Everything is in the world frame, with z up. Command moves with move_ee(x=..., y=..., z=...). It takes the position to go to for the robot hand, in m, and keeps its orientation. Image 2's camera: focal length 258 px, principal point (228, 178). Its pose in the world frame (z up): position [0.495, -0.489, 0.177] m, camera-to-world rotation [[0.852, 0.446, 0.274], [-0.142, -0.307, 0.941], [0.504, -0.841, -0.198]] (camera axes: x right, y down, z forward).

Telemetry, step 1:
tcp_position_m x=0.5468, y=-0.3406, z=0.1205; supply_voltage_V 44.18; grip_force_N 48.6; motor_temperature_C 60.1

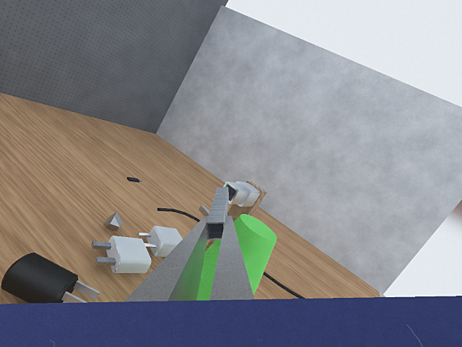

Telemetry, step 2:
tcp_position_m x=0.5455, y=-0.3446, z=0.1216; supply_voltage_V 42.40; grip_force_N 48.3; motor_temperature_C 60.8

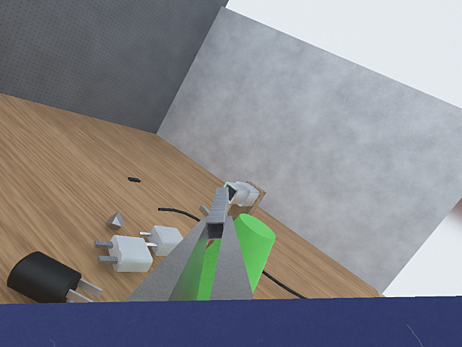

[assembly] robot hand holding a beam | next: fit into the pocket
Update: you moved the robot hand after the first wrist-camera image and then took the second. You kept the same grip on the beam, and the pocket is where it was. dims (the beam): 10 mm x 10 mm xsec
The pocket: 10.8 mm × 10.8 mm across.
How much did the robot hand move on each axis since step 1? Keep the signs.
x=-0.0013, y=-0.0040, z=0.0011
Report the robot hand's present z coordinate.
0.1216 m
